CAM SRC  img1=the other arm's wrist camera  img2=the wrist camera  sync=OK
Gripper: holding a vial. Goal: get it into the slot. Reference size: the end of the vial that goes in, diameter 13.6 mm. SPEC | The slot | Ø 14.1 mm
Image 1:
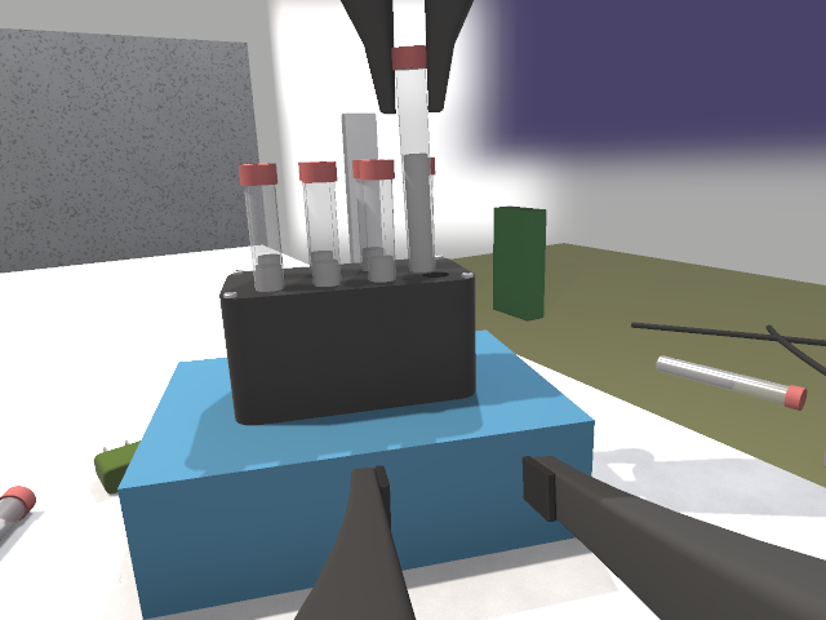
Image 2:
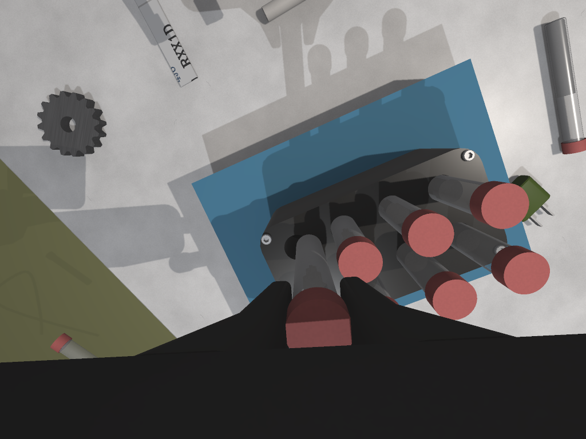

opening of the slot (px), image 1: (435, 274)
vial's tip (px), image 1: (422, 270)
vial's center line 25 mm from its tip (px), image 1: (419, 221)
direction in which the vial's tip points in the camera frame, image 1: [0.06, 0.94, 0.34]
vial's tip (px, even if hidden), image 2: (309, 246)
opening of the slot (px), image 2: (297, 247)
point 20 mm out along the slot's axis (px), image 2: (296, 258)
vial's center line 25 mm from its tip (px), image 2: (310, 257)
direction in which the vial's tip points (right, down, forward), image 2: [0.02, -0.12, 0.99]
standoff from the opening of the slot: 0.23 cm
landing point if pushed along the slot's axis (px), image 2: (308, 245)
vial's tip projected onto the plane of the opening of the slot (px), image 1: (422, 275)

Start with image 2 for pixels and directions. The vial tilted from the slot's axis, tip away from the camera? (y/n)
yes

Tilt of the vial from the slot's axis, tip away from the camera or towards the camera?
away

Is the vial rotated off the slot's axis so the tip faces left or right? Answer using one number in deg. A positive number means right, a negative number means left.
-1

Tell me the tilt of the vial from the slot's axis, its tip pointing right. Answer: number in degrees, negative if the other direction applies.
-1

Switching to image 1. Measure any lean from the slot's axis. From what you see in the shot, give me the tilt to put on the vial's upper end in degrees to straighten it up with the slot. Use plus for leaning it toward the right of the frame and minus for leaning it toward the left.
2°
